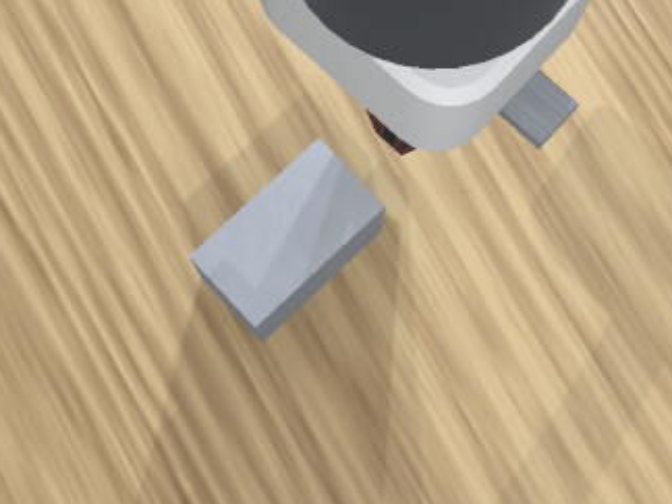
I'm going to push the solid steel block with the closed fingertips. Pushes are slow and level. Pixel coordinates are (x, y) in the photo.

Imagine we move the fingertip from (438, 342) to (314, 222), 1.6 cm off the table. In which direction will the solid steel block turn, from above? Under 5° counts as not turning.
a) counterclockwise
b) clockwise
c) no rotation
a
